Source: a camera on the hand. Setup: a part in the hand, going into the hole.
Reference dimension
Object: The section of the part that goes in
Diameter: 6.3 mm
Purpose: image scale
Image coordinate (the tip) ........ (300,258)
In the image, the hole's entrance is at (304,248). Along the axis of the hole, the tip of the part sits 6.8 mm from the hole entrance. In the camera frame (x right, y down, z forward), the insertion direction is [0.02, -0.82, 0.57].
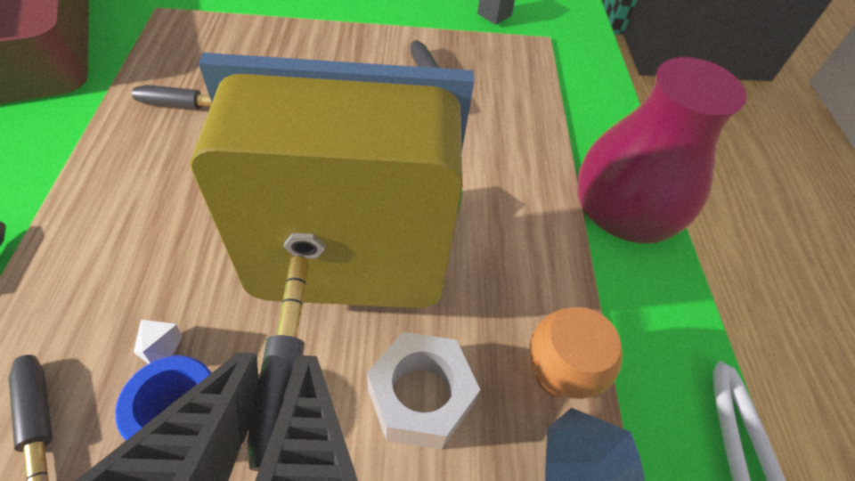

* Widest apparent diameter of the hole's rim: 20 px
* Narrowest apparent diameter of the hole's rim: 11 px
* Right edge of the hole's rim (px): (314,250)
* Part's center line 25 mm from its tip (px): (288,327)
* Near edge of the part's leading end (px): (300,255)
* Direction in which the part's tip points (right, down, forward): [0.02, -0.84, 0.54]
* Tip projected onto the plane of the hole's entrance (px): (303,242)
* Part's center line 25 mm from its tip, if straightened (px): (287,325)
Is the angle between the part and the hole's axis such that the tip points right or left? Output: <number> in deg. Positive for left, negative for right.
0.5
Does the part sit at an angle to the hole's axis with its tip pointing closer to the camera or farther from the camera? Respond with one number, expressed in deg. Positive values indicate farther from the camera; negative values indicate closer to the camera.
-2.4
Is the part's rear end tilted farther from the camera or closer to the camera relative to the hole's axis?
Farther
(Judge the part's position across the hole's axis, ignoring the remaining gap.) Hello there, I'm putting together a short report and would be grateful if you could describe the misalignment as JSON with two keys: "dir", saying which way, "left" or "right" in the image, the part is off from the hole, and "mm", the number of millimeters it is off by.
{"dir": "left", "mm": 0.7}
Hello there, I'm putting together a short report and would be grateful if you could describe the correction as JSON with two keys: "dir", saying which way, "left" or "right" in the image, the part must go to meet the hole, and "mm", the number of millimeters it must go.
{"dir": "right", "mm": 0.7}
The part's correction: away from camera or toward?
Away from the camera.
